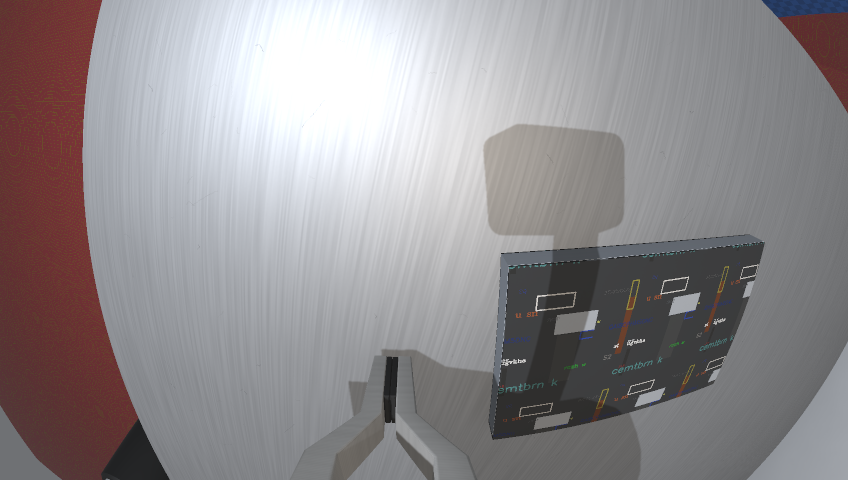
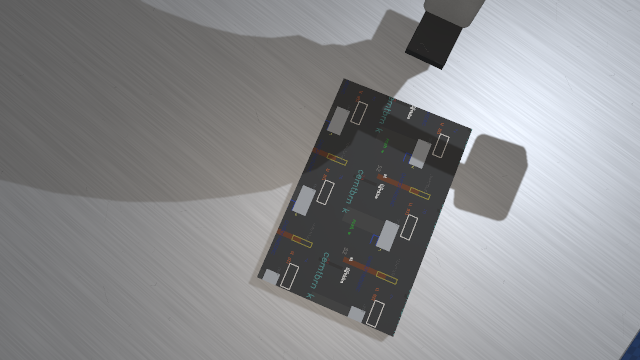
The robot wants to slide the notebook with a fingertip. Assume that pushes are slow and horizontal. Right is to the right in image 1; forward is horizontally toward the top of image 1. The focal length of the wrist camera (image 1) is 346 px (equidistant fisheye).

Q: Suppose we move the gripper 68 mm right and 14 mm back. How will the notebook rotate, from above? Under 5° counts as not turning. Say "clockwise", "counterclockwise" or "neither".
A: counterclockwise
